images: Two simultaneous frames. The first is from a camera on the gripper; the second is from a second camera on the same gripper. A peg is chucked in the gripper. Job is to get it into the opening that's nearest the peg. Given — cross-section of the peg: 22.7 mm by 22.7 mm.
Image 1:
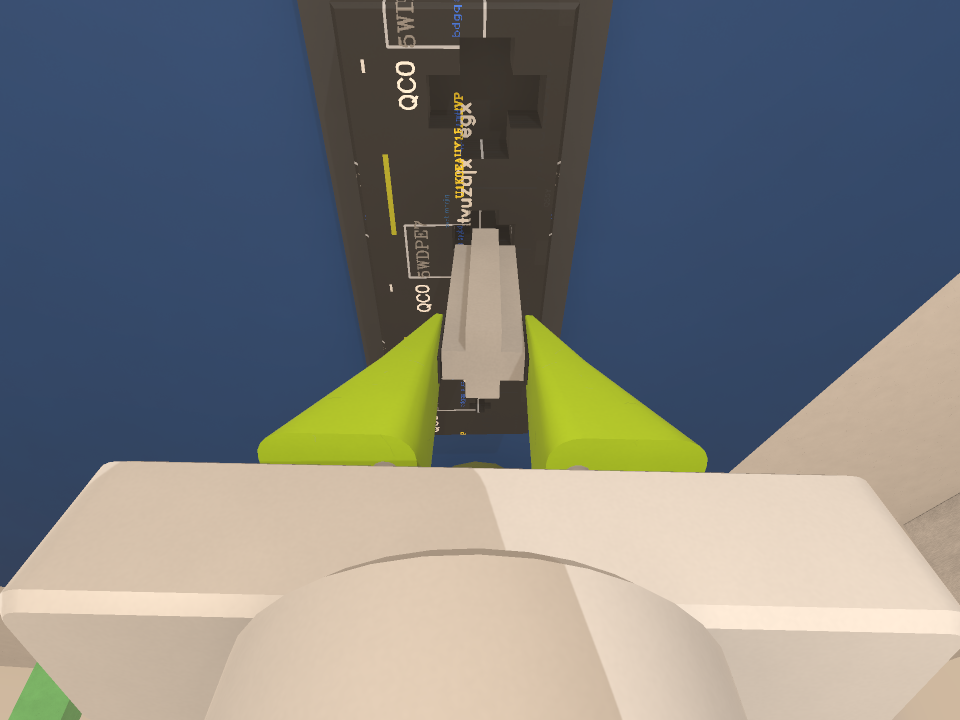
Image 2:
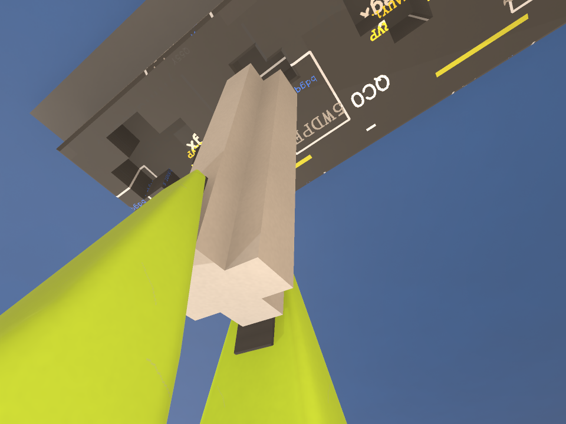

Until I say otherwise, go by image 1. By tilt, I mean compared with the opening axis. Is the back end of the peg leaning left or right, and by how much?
Left, 2°
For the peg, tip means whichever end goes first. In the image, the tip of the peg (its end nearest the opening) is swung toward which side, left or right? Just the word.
right
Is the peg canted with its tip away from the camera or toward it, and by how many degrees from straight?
Tip away from the camera, 11°
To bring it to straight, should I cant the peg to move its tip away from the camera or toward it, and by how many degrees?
Tip toward the camera, 11°
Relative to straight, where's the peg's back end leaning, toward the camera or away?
It's leaning toward the camera.
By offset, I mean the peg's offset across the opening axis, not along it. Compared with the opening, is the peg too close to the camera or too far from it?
Too close
